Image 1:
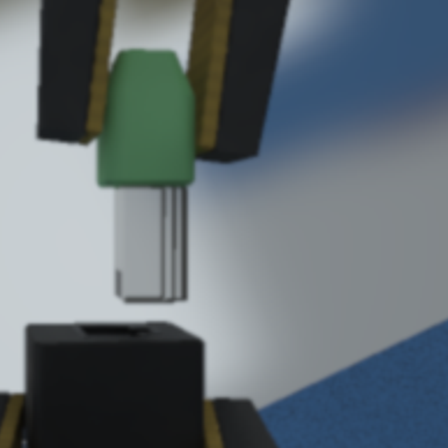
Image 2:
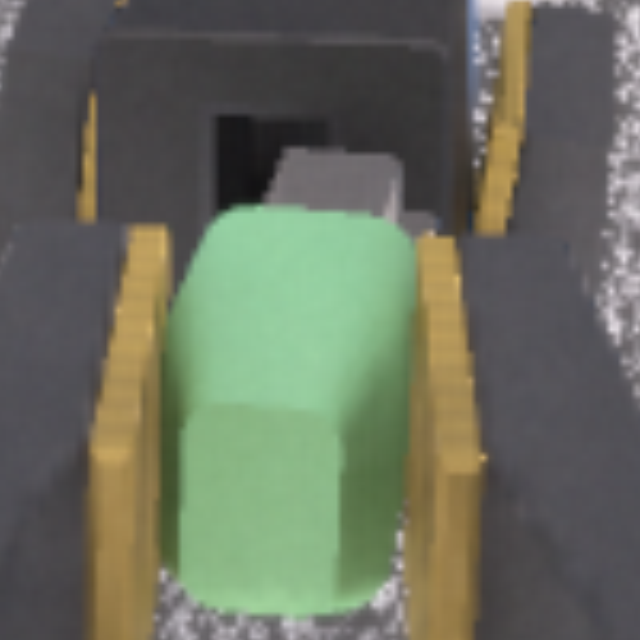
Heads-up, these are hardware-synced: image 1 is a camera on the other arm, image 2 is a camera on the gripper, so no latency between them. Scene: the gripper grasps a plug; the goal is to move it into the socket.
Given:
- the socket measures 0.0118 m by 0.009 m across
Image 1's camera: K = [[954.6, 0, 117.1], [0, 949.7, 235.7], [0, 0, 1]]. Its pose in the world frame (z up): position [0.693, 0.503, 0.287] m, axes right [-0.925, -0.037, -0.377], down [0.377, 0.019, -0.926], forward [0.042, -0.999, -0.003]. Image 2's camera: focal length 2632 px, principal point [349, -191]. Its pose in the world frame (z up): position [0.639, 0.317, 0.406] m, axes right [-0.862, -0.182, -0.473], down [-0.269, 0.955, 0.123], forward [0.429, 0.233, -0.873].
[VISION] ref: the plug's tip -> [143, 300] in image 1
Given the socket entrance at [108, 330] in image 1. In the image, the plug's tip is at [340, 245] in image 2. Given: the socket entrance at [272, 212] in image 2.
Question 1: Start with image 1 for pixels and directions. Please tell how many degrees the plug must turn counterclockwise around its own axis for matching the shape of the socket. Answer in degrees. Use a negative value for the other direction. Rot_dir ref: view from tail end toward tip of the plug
2
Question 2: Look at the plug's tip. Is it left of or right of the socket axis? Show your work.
Tip at [143, 300], socket at [108, 330]
Gap along the axis ≈ 4.1 mm
Pushed straight in, it lands at [143, 330]
Its miss has a component of 34.7 px right
Scale that way ≈ 7.59 px/mm
Offset = 34.7 / 7.59 = 4.6 mm
Answer: right
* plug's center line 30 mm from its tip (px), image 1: [143, 73]
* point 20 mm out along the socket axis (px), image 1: [108, 179]
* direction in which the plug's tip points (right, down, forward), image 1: [0.00, 1.00, 0.02]
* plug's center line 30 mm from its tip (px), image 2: [266, 487]
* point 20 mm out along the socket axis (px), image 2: [217, 352]
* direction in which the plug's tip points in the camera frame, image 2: [0.11, -0.22, 0.97]
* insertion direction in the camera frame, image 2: [0.11, -0.22, 0.97]
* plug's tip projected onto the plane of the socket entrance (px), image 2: [348, 219]
